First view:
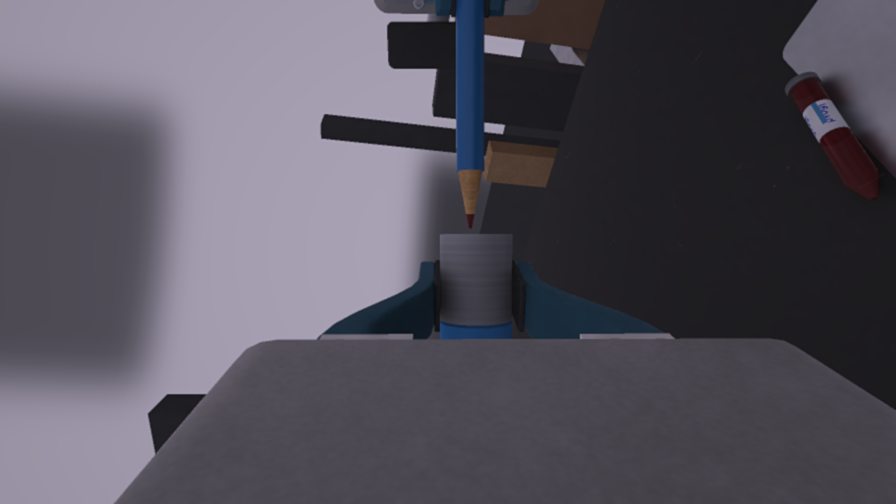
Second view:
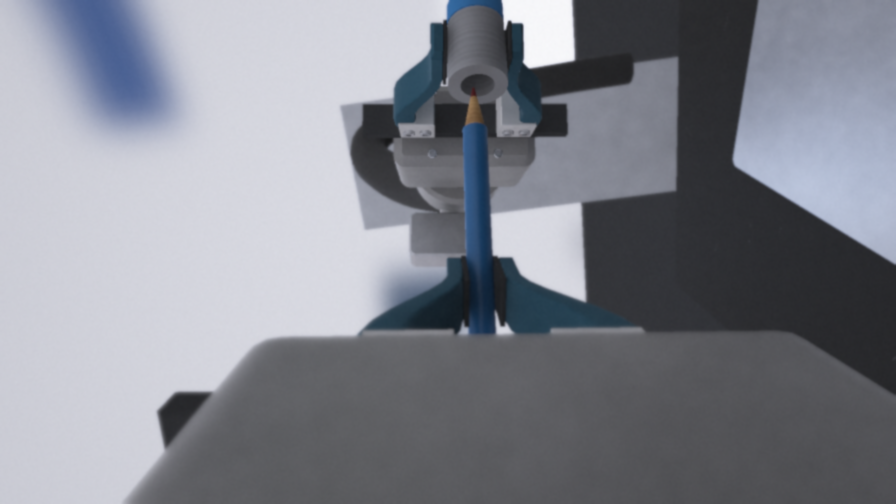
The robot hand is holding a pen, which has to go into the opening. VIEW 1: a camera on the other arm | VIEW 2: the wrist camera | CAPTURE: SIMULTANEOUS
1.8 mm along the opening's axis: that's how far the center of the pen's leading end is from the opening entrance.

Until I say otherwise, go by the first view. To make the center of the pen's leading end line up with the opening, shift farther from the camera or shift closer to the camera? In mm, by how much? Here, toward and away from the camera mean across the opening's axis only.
Closer, 1 mm
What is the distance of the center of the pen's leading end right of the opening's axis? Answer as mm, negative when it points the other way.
-2
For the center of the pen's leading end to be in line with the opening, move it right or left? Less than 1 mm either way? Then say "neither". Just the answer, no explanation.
Right
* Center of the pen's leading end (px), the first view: (470, 228)
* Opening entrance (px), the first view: (475, 234)
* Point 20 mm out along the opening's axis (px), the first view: (475, 166)
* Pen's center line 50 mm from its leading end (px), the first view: (470, 59)
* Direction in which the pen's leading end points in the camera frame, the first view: [0.00, 1.00, 0.03]
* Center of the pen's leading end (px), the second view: (473, 88)
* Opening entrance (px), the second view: (477, 85)
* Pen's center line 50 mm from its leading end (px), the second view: (478, 218)
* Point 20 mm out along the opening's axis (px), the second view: (479, 134)
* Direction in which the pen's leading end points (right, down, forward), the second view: [-0.01, -0.95, 0.33]
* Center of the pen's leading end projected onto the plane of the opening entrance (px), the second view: (473, 84)
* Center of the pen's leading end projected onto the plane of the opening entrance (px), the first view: (470, 234)
